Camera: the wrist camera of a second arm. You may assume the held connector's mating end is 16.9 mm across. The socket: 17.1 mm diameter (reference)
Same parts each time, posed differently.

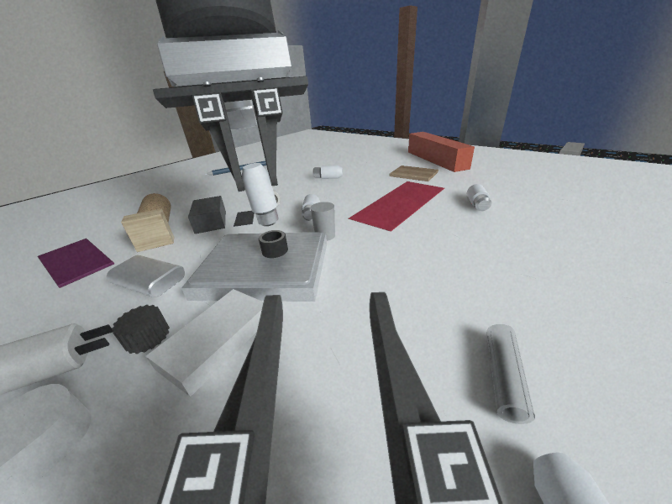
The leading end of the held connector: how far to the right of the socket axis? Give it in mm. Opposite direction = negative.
0.2
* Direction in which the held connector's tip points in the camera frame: [0.14, 0.82, 0.56]

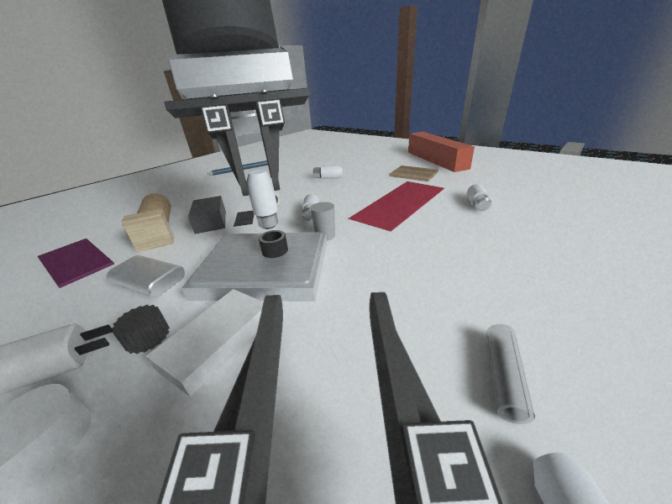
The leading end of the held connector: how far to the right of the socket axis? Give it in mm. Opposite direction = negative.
-0.6
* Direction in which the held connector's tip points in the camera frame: [0.06, 0.84, 0.55]

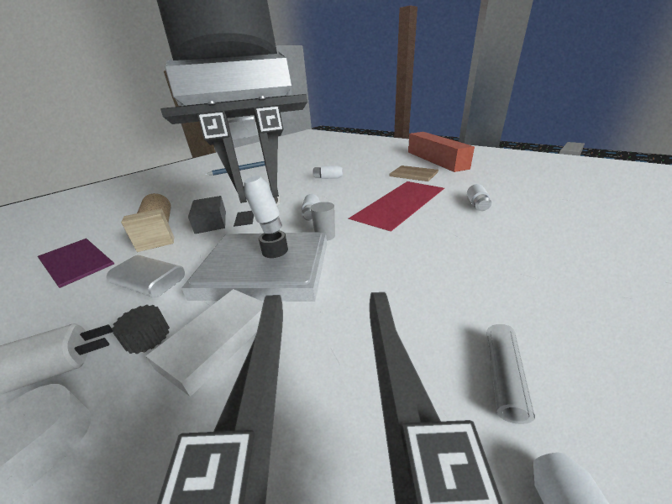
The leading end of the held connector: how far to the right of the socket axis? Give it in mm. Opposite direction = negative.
2.5
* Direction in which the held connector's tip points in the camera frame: [0.22, 0.79, 0.57]

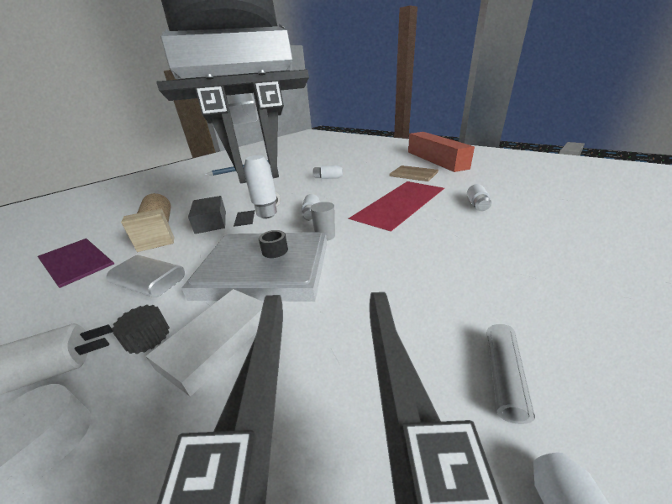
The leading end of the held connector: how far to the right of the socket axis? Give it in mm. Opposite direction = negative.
0.0
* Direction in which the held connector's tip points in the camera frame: [0.07, 0.84, 0.54]

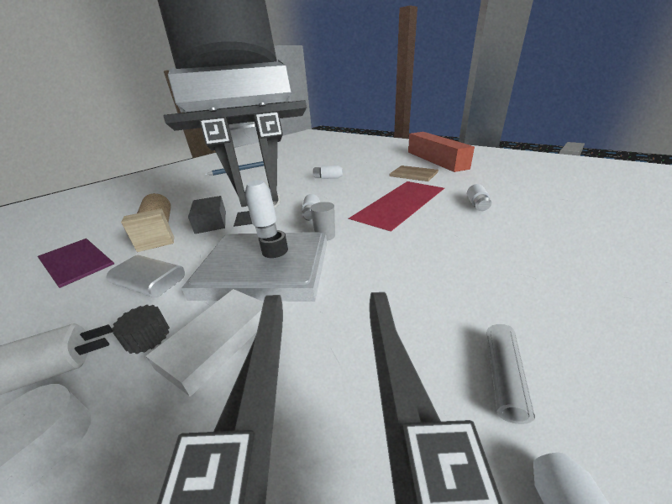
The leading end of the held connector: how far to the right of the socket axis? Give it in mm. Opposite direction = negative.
-3.2
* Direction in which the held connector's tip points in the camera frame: [0.08, 0.84, 0.54]

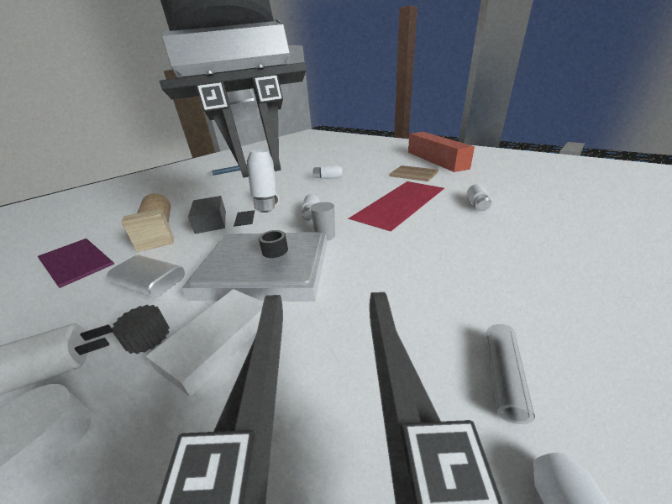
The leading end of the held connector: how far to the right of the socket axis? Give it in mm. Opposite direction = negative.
-0.9
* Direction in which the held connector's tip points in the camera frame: [-0.02, 0.88, 0.48]

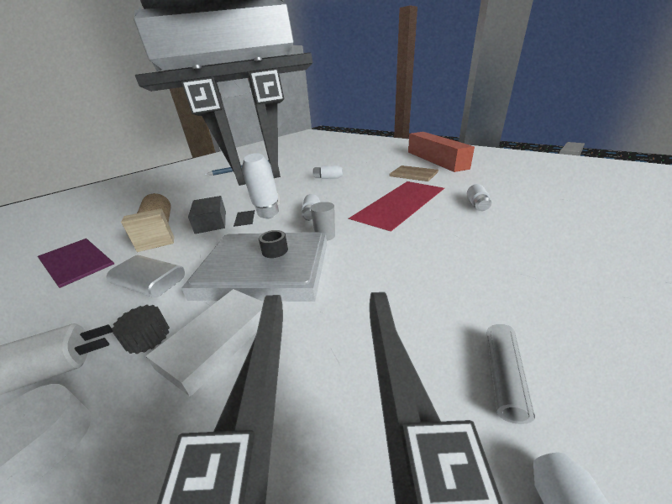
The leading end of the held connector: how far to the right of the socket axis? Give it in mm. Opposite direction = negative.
1.3
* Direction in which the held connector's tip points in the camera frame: [0.05, 0.71, 0.70]

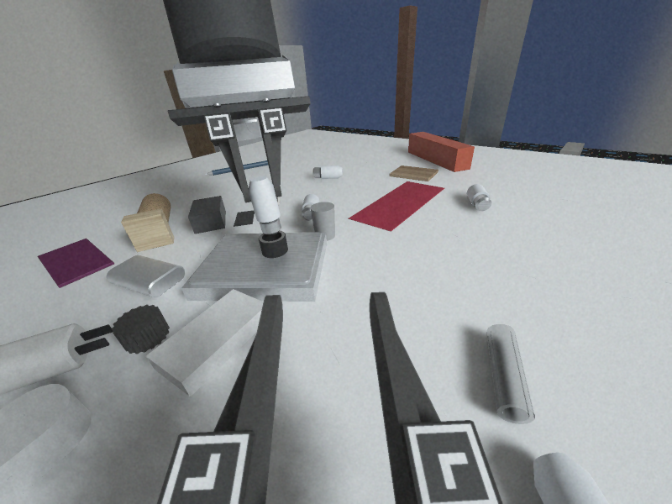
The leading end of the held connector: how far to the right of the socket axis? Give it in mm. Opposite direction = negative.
1.1
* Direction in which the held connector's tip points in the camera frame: [0.11, 0.84, 0.53]
